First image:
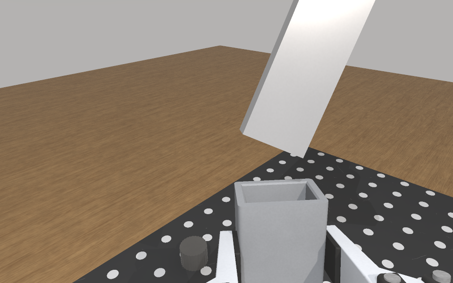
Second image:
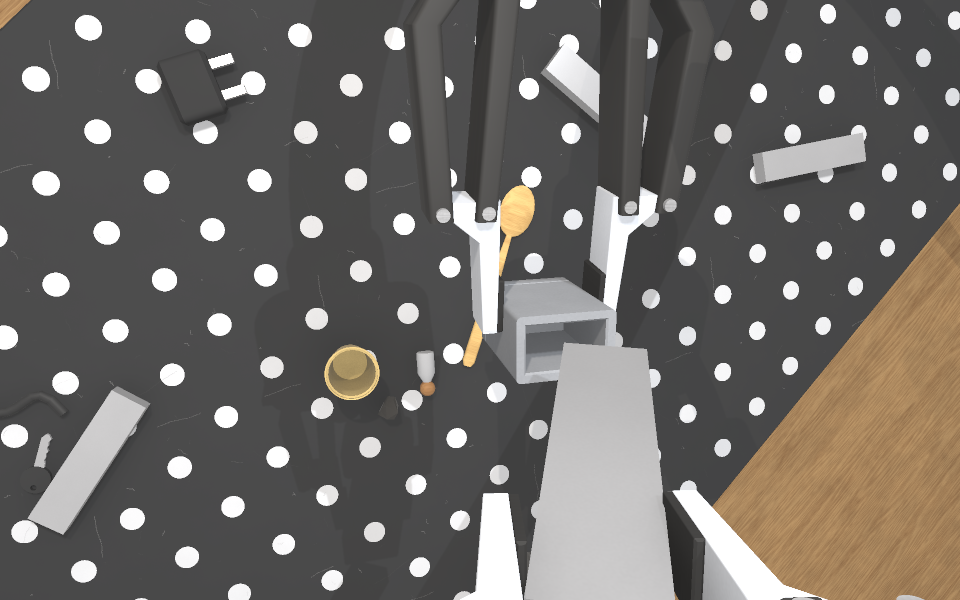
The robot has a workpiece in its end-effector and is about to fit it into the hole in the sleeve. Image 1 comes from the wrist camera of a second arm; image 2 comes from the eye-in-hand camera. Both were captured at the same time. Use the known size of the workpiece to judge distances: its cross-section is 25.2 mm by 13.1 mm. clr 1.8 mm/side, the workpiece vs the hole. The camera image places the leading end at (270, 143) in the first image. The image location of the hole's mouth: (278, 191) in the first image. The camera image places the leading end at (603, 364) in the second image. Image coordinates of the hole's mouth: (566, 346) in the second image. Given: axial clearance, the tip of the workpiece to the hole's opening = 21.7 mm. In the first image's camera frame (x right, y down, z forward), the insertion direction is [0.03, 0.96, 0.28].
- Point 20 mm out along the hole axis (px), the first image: (278, 146)
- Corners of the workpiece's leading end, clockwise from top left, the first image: (239, 129), (294, 151), (303, 158), (242, 134)
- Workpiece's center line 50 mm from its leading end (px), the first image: (323, 21)
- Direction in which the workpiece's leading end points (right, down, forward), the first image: [-0.38, 0.91, 0.15]
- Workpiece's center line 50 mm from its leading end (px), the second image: (601, 457)
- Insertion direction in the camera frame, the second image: [-0.25, -0.26, 0.93]
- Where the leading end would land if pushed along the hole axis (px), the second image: (577, 342)
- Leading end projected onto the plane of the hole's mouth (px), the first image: (269, 192)

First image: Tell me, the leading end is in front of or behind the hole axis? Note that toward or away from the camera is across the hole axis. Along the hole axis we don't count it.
In front

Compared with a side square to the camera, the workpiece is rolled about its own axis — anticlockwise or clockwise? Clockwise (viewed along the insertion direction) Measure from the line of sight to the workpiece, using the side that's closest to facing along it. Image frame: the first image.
Anticlockwise

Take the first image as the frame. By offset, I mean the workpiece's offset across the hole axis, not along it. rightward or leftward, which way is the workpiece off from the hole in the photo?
leftward

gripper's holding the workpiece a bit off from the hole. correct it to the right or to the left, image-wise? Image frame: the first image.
to the right

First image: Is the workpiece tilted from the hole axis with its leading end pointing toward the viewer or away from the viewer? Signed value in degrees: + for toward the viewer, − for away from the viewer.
11
